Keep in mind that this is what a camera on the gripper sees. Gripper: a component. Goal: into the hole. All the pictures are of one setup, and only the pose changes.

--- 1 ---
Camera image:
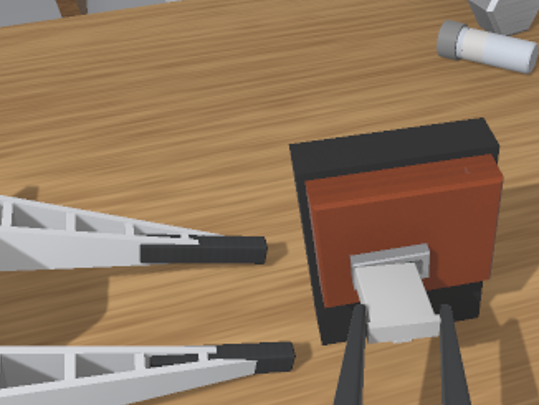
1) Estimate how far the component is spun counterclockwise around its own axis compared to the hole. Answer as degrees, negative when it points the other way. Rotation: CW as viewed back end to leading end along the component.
-7
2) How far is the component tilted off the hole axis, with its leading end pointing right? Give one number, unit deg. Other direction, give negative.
-1
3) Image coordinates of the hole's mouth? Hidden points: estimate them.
(392, 272)

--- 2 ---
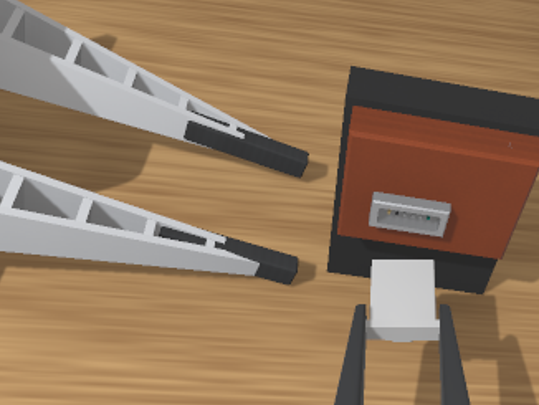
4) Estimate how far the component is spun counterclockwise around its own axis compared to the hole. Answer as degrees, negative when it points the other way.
9
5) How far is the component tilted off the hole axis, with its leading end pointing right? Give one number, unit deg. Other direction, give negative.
-3
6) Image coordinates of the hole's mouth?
(408, 220)

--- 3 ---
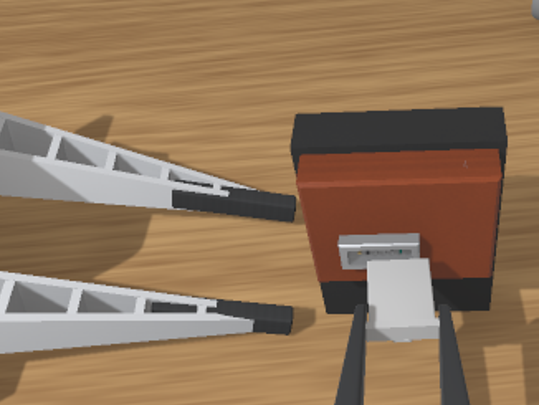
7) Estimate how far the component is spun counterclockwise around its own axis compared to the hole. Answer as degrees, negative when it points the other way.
-3
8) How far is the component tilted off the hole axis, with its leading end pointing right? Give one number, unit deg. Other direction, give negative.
-4
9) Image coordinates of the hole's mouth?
(379, 257)

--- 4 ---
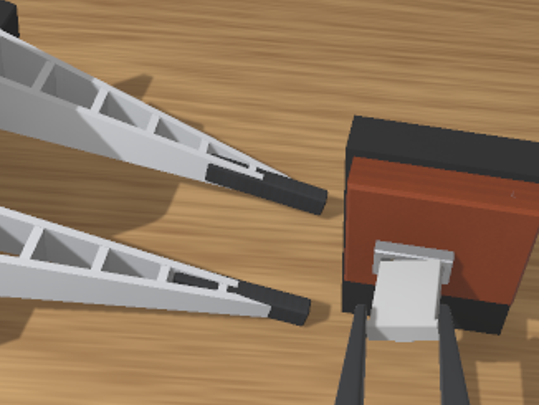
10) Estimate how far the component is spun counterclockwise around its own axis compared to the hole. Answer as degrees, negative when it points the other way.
14
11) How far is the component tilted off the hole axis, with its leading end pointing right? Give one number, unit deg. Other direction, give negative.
0
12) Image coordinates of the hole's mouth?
(411, 268)

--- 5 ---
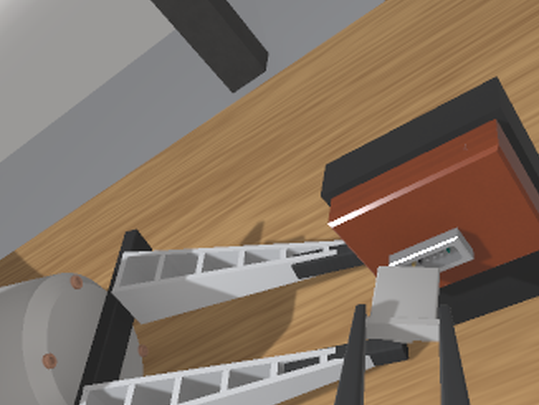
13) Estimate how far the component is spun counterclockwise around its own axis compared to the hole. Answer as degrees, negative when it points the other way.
-30
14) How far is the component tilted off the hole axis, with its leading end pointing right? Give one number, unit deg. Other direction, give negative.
3
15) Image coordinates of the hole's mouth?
(430, 263)

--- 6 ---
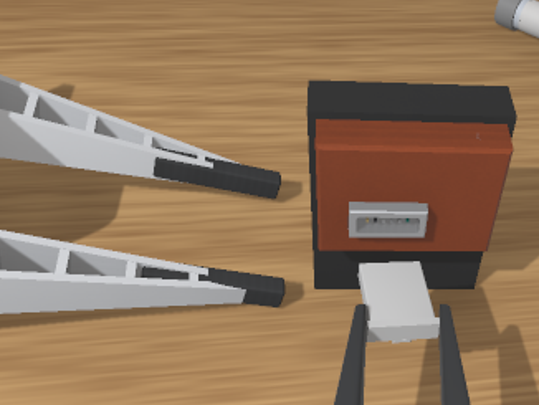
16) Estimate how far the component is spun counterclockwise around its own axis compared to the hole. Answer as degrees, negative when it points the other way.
-3
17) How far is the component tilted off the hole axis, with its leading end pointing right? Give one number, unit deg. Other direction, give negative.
-6
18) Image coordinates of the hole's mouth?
(387, 225)

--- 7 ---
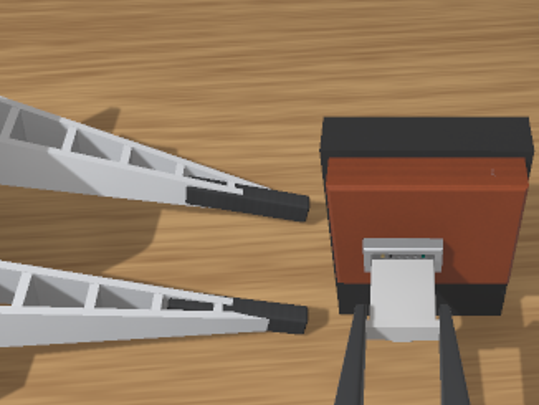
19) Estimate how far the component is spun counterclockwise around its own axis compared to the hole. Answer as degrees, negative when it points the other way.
0
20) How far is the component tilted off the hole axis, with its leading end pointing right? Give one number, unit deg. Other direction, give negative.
0
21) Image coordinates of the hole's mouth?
(402, 261)

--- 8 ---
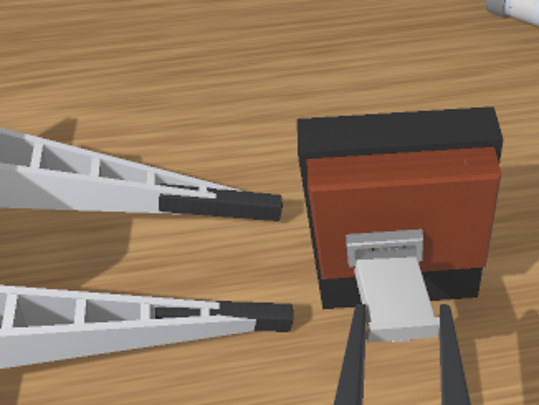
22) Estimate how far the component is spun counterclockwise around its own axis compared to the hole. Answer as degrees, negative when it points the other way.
-10
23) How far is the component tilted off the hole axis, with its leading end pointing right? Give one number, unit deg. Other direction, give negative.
-7
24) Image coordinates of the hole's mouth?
(385, 253)
